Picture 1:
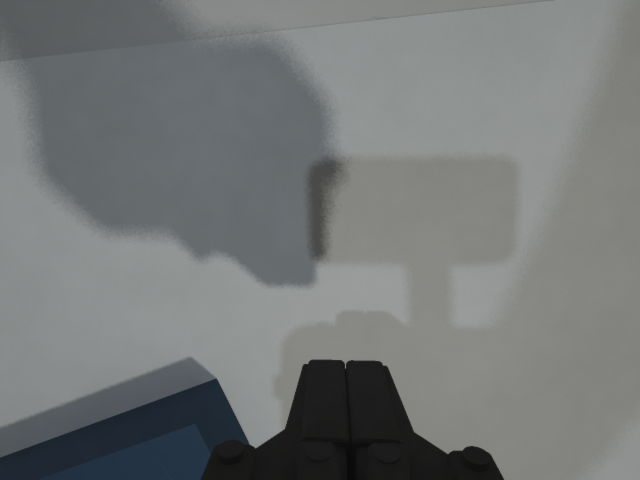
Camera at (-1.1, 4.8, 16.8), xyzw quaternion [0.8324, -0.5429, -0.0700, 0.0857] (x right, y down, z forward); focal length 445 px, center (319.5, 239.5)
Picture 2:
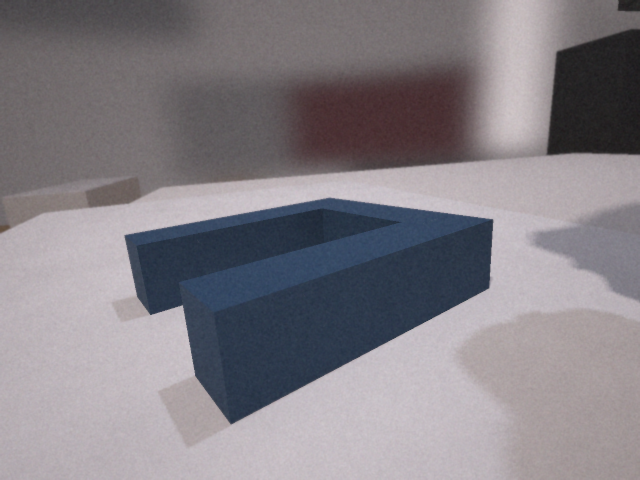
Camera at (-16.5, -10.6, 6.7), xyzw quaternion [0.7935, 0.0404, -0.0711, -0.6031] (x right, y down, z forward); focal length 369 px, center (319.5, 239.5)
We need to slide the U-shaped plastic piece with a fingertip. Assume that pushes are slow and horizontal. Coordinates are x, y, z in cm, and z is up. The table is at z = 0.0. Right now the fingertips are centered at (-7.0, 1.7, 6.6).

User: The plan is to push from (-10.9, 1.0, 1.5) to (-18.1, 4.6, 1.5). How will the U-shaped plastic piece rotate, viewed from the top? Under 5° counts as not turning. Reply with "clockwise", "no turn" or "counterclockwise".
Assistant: no turn

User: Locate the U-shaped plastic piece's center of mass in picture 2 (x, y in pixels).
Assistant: (318, 256)
